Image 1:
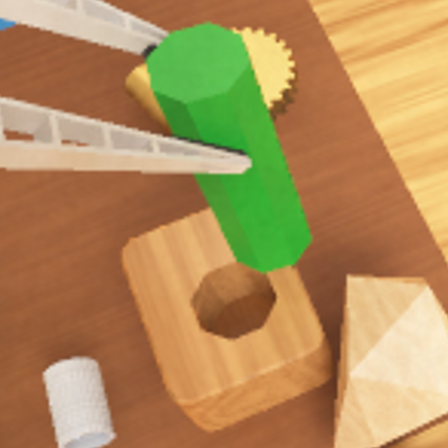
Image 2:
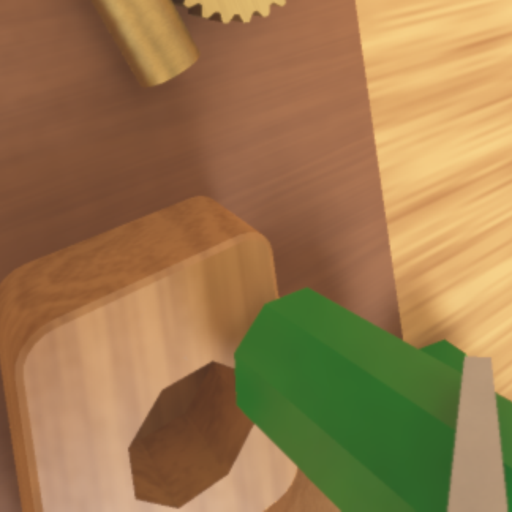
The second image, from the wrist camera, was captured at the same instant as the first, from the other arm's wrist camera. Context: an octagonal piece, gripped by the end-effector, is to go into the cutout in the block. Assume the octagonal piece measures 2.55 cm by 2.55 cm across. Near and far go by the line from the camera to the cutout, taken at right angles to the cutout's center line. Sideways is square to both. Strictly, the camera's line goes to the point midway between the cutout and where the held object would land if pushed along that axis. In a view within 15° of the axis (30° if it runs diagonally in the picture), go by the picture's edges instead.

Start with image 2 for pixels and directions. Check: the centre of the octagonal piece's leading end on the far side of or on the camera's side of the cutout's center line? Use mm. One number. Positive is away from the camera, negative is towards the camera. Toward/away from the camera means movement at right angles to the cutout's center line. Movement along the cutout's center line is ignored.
-2.1
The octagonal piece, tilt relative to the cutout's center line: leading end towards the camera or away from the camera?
Away
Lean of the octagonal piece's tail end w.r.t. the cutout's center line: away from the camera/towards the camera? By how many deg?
Towards, 6 deg
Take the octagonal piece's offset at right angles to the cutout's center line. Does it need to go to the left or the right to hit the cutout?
left
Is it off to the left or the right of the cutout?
right
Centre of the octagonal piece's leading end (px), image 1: [271, 237]
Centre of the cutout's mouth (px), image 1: [233, 300]
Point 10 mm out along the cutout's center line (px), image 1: [227, 288]
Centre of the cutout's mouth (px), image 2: [196, 433]
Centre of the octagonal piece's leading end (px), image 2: [289, 354]
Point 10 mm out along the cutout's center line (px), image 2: [213, 458]
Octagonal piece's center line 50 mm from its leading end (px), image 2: [417, 449]
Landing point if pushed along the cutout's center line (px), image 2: [270, 336]
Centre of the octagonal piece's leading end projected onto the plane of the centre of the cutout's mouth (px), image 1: [276, 250]
